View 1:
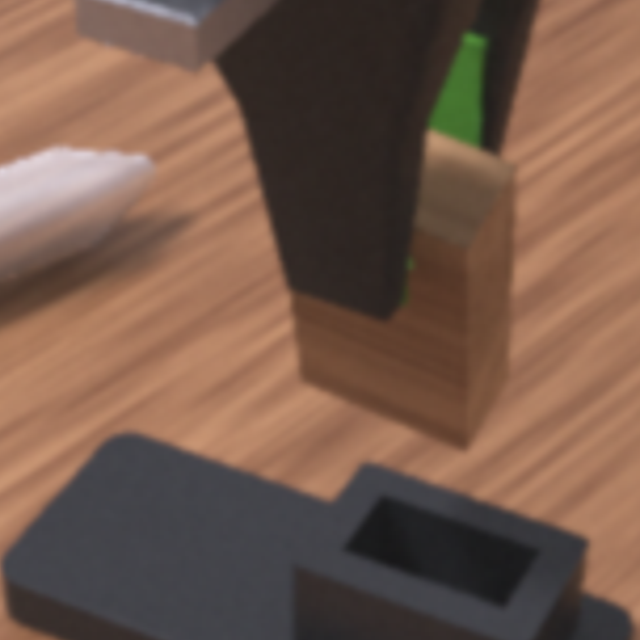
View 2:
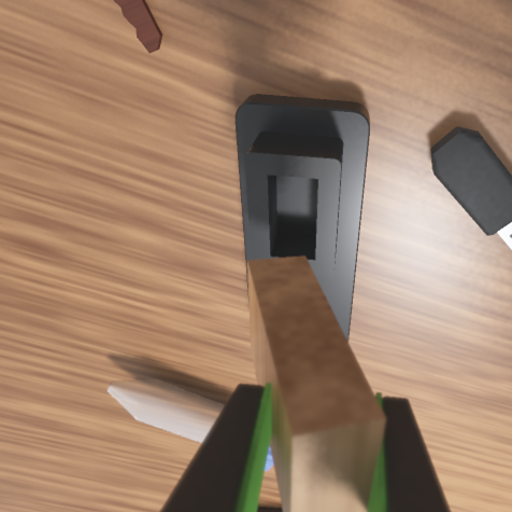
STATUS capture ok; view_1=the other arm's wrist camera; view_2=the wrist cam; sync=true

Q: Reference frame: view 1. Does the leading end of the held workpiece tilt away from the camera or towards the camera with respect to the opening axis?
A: Away
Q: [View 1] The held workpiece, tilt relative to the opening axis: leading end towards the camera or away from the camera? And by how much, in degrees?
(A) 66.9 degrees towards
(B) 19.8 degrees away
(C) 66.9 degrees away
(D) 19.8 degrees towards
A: B
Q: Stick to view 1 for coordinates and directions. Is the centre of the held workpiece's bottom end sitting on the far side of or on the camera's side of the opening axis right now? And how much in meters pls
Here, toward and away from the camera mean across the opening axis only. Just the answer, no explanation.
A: 0.0029 m to the far side
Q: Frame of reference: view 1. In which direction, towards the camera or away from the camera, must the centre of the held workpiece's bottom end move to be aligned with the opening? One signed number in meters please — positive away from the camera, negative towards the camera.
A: -0.0029
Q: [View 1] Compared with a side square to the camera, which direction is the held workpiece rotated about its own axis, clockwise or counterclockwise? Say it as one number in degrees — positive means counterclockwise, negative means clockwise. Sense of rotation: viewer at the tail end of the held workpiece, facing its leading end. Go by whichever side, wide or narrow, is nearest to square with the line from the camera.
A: -29.2
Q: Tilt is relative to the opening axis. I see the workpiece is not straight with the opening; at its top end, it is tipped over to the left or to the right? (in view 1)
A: It is tipped to the left.
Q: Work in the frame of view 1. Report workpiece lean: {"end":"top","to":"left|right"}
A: {"end":"top","to":"left"}
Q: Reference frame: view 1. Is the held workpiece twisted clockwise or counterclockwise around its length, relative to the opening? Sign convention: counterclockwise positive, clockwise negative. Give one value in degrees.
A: -1.2
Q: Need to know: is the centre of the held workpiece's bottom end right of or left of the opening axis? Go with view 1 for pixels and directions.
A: Left
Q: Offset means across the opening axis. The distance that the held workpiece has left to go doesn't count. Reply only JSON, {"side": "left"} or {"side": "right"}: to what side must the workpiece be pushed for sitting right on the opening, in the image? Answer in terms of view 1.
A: {"side": "right"}
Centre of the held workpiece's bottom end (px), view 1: (404, 380)
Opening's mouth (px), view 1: (441, 550)
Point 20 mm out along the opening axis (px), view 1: (448, 453)
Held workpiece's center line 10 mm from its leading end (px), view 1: (403, 344)
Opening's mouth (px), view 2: (292, 220)
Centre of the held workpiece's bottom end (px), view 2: (276, 305)
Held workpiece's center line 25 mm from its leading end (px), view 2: (298, 371)
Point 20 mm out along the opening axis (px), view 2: (283, 256)
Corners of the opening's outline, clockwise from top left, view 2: (267, 174), (318, 178), (315, 260), (270, 256)
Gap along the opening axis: 0.0312 m
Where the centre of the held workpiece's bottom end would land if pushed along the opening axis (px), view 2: (293, 241)
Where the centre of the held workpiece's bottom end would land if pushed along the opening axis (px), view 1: (397, 534)
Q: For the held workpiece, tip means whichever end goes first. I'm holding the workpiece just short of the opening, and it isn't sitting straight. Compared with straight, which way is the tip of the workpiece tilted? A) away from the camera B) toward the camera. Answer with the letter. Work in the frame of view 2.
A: A
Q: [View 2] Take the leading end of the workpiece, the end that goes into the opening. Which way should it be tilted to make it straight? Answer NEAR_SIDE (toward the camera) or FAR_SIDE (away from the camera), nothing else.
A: NEAR_SIDE
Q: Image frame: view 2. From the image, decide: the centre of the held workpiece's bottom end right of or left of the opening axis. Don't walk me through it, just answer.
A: Right
